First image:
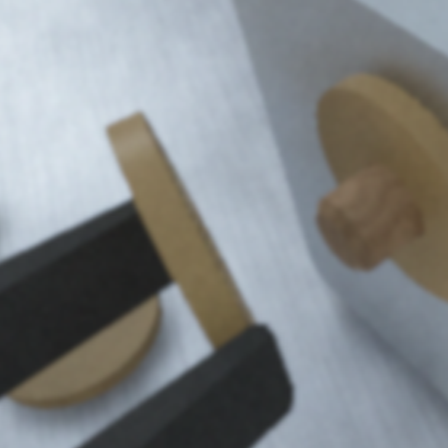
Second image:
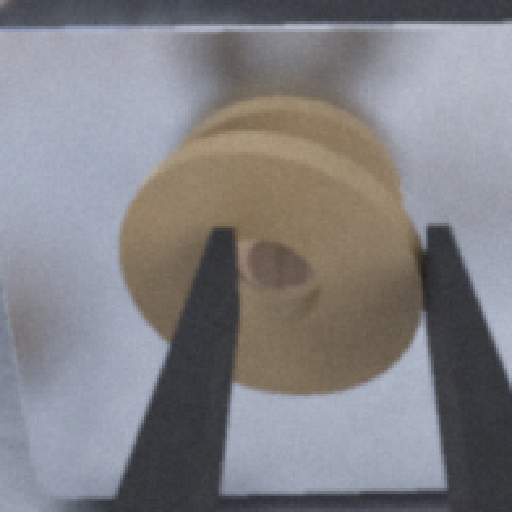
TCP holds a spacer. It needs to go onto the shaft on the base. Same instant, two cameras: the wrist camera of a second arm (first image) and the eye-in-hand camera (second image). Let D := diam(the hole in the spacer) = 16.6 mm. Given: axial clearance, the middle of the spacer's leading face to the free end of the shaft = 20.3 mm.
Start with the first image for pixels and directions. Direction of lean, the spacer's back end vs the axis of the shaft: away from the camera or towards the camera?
Away
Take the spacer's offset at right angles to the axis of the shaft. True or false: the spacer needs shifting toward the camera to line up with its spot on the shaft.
False
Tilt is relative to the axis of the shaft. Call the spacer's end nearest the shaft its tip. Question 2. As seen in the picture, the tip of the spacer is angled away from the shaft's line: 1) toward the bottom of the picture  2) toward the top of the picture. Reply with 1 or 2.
1
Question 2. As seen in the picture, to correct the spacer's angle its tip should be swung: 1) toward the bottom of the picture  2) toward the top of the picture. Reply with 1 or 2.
2
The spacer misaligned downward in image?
No
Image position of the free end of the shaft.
(336, 242)
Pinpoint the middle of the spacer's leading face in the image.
(215, 249)
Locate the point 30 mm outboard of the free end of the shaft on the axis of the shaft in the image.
(189, 346)
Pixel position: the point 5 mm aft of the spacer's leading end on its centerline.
(185, 265)
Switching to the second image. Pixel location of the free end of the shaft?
(279, 262)
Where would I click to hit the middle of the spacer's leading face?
(276, 257)
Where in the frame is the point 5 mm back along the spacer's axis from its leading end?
(267, 279)
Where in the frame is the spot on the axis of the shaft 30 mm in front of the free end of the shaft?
(271, 386)
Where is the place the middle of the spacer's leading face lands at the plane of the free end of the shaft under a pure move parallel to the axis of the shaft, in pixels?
(281, 184)
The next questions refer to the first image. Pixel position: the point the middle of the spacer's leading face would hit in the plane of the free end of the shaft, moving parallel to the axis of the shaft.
(321, 179)
